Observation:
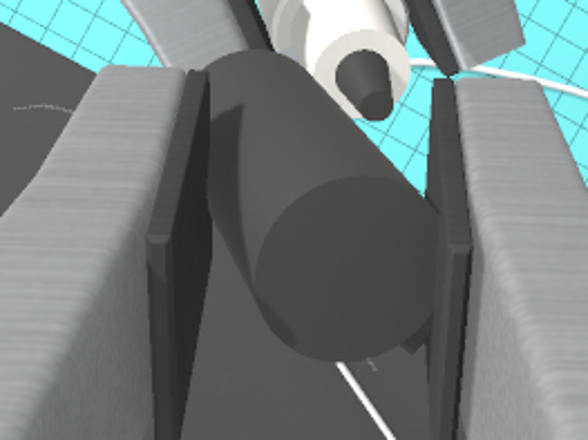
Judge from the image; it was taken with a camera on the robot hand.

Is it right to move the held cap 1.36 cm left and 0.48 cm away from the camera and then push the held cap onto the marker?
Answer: No. That move goes the wrong way. Swing the held cap's rear end 8 deg left and 8 deg away from the camera, pivoting on its leading end. Shift the held cap 1.36 cm right and 0.48 cm away from the camera. Then guide it straight on.

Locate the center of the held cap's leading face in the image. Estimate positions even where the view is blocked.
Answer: (250, 123)

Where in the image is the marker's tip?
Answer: (376, 106)

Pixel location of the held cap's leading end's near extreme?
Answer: (222, 55)

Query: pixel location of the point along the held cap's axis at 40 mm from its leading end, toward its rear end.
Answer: (352, 268)

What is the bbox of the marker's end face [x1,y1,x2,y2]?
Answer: [359, 91, 393, 122]

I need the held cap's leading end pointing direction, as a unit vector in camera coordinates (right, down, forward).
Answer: [-0.29, -0.31, 0.91]

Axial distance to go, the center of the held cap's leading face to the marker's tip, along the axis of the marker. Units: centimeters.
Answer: 0.20 cm

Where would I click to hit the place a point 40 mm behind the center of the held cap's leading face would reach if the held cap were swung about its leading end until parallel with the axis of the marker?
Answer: (315, 348)

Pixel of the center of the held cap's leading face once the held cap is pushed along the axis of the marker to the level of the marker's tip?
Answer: (248, 114)
